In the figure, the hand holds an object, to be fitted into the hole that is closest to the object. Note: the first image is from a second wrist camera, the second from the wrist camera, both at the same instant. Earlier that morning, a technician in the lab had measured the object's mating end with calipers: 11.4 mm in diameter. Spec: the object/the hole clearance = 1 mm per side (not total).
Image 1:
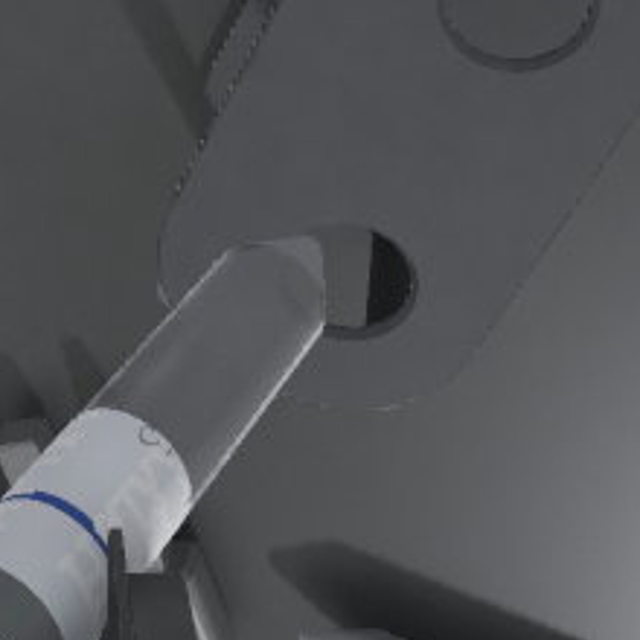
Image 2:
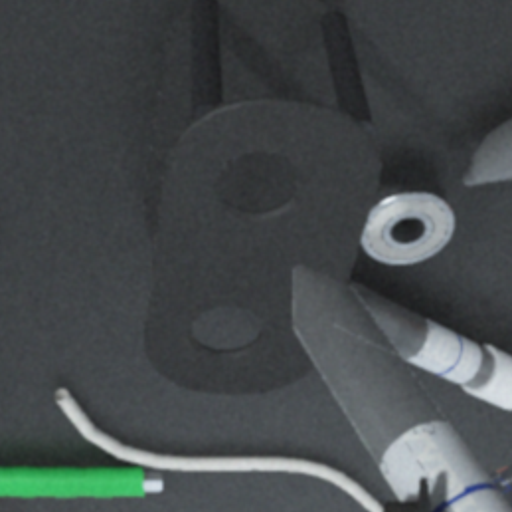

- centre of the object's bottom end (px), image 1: (307, 248)
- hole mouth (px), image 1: (345, 281)
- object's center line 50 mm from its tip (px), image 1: (58, 554)
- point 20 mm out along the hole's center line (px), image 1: (334, 394)
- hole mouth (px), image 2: (258, 186)
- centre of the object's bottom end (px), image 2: (300, 271)
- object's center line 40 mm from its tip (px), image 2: (420, 454)
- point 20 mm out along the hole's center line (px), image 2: (269, 276)
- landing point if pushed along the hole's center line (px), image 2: (292, 224)
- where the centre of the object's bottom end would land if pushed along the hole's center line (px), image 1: (315, 195)
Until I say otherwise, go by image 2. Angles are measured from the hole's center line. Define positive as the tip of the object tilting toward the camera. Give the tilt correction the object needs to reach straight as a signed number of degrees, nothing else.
2
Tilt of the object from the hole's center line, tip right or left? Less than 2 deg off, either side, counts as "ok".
left
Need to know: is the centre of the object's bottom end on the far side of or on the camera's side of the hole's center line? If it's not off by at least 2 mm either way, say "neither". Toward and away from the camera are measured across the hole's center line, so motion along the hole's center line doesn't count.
far side
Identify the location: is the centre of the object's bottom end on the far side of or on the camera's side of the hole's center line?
far side
